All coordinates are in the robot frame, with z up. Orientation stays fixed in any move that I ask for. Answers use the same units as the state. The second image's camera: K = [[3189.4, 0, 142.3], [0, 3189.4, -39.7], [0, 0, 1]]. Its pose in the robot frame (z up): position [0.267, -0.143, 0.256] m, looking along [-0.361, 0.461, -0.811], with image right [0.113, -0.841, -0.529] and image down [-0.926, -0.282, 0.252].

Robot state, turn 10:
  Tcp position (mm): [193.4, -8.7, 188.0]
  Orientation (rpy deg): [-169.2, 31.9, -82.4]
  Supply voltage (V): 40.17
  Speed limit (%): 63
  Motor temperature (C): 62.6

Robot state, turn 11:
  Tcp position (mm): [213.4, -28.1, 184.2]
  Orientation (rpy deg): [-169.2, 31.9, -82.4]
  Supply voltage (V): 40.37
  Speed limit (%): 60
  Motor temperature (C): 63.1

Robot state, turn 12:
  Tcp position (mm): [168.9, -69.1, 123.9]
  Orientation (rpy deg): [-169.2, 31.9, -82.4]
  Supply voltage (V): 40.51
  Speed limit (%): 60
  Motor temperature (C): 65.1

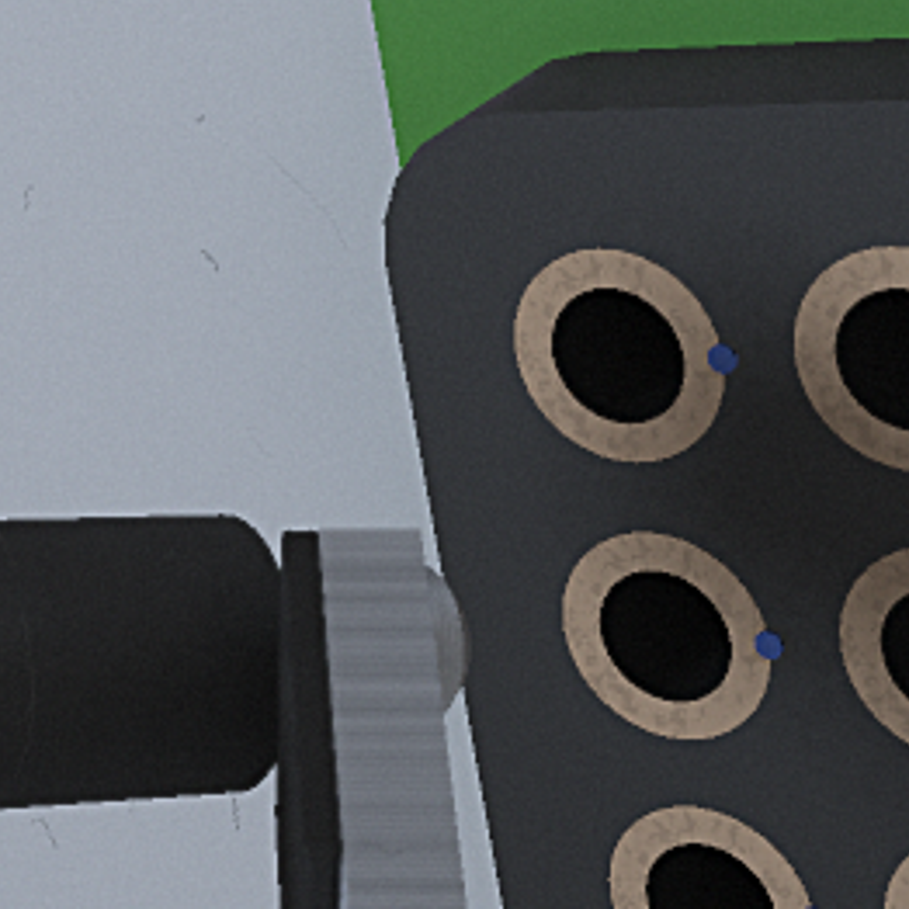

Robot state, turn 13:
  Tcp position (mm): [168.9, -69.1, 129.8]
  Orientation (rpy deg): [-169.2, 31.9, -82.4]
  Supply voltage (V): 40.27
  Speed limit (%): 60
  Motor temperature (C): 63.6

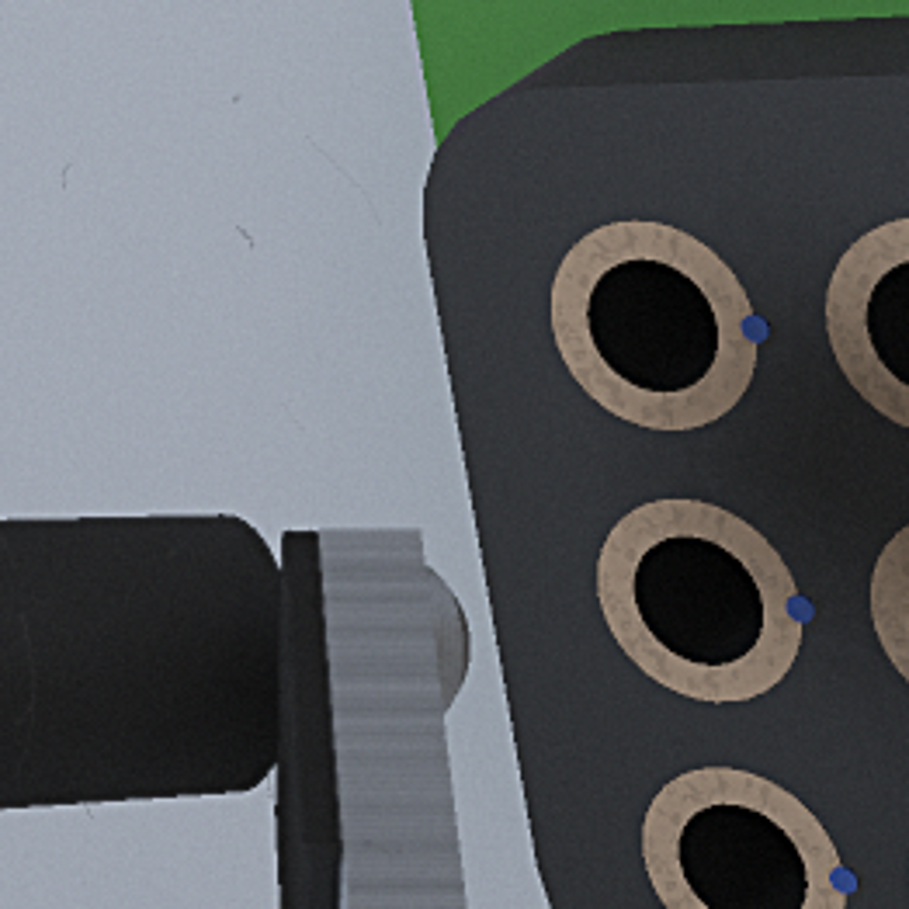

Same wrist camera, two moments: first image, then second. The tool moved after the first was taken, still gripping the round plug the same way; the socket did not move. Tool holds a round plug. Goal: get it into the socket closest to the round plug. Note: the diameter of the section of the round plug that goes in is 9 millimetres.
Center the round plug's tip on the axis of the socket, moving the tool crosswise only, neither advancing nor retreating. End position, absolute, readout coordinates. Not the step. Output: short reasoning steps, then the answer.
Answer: Now at [168.9, -69.1, 129.8]
Move by [2.3, 5.3, 0.0]
x: 168.9 + 2.3 = 171.2
y: -69.1 + 5.3 = -63.8
z: 129.8 + 0.0 = 129.8
So: [171.2, -63.8, 129.8]
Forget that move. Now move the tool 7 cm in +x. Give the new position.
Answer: [238.9, -69.1, 129.8]
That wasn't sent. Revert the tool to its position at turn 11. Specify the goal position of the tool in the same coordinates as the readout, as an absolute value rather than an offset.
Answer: [213.4, -28.1, 184.2]
